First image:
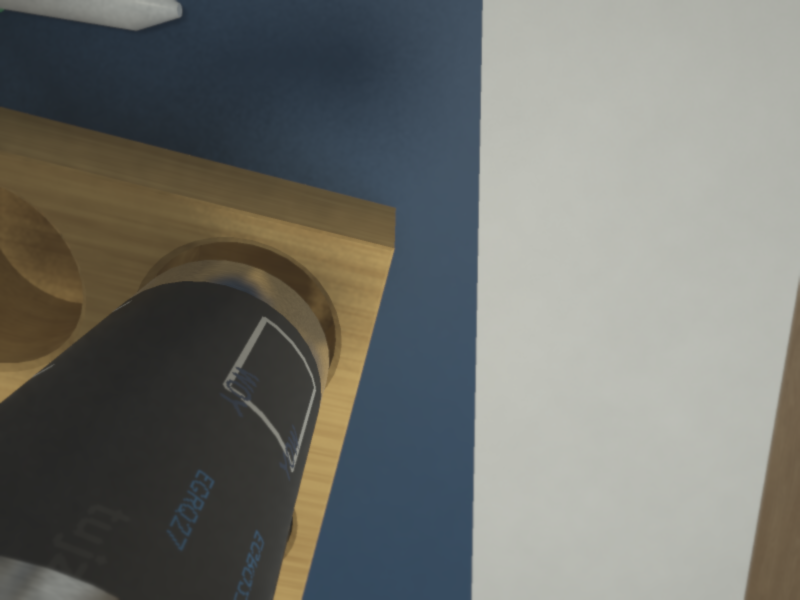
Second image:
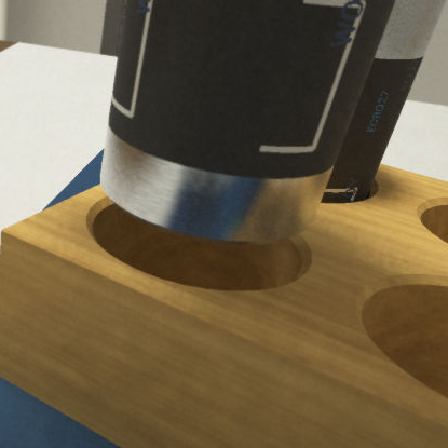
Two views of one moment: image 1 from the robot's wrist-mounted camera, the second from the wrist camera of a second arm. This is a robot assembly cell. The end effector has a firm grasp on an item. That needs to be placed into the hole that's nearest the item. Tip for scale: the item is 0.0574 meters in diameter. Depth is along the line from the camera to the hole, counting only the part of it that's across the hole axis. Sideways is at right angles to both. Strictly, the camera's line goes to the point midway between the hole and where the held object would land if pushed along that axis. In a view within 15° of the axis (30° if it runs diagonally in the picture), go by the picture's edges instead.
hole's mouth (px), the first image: (238, 336)
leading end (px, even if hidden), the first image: (229, 352)
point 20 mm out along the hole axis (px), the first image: (216, 371)
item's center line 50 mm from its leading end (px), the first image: (152, 475)
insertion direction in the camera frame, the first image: [0.00, -0.39, 0.92]
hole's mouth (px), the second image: (196, 231)
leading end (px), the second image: (203, 198)
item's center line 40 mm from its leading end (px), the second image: (243, 40)
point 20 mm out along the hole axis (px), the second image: (213, 163)
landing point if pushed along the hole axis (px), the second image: (195, 231)
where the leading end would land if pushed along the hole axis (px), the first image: (239, 336)
